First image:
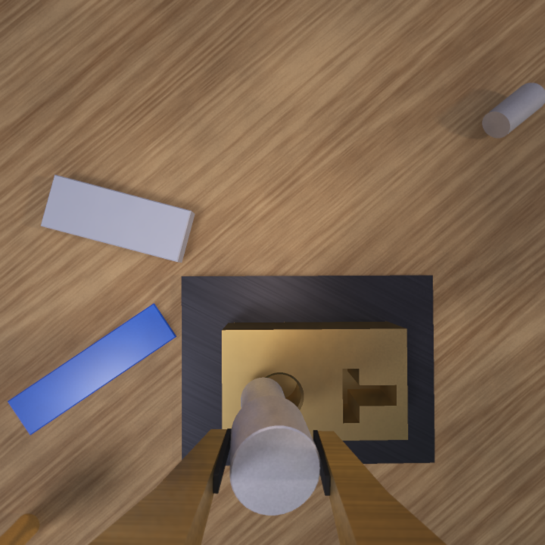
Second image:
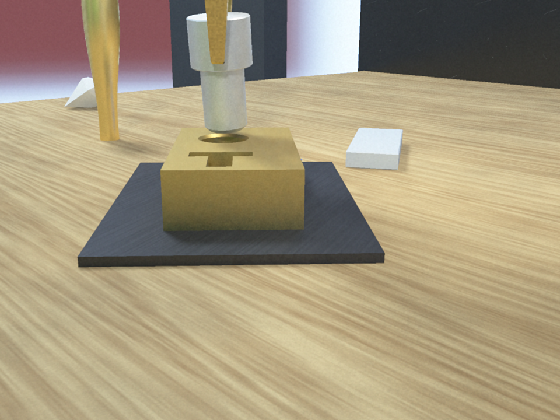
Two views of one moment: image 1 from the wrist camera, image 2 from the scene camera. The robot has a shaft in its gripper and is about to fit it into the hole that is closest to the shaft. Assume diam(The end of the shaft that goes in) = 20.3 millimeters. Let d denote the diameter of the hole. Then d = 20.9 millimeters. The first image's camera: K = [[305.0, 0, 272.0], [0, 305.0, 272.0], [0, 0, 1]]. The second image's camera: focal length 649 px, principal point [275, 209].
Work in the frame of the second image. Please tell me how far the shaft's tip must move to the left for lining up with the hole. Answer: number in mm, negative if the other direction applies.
1.5
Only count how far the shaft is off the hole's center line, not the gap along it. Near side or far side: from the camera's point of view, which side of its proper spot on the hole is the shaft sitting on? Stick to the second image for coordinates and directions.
Far side
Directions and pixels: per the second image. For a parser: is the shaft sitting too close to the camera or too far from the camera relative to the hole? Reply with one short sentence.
It is too far from the camera.
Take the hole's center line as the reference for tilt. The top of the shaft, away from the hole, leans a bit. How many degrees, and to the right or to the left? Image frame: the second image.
3° to the left
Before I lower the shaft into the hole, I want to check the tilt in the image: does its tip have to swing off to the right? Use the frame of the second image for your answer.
No
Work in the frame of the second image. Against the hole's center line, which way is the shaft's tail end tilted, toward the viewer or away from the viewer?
toward
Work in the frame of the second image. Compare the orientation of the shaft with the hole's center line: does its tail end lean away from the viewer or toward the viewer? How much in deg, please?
6° toward
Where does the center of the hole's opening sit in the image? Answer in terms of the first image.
[279, 396]
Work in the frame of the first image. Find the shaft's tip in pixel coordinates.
[262, 396]
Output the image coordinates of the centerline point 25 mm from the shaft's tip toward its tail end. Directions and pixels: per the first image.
[267, 425]
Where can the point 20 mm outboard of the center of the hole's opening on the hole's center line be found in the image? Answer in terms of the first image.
[281, 415]
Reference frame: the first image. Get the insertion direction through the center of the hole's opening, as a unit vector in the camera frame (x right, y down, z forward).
[-0.01, 0.01, 1.00]
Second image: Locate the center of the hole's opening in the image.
[223, 138]
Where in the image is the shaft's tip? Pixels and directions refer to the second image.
[226, 128]
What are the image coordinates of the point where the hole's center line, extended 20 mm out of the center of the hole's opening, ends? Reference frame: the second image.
[222, 94]
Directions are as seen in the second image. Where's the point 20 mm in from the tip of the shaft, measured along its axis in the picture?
[223, 86]
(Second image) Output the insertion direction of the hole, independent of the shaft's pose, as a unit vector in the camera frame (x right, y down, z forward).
[0.00, 0.96, 0.30]
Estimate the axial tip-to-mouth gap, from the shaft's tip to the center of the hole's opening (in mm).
3.0
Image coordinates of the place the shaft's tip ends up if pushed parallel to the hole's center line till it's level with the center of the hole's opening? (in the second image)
[226, 134]
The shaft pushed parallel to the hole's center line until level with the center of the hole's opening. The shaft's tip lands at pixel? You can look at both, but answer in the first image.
[262, 394]
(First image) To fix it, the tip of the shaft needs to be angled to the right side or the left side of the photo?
It needs to be angled to the right side.
